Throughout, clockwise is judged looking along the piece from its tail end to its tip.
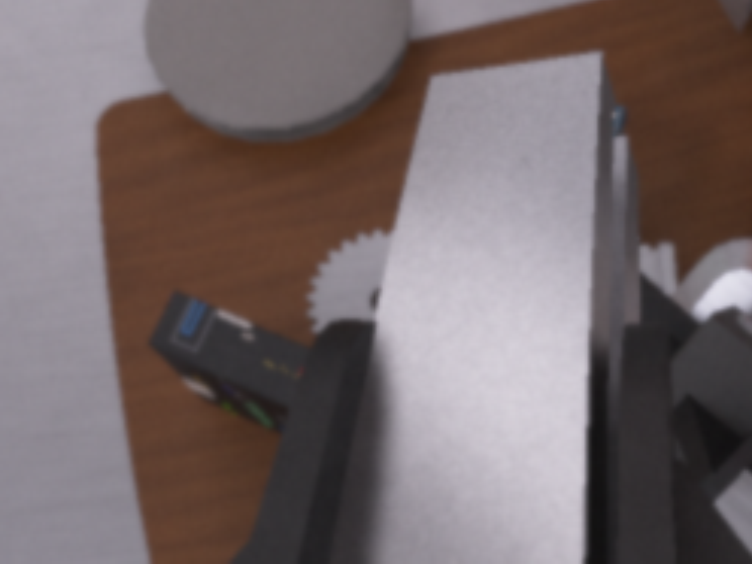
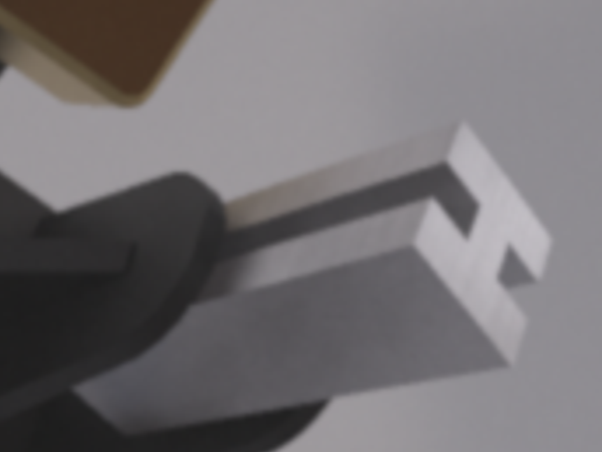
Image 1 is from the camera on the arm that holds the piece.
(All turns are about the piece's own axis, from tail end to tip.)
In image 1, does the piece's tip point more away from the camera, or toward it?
away
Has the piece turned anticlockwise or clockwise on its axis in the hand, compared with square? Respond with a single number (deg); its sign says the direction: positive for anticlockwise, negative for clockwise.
9
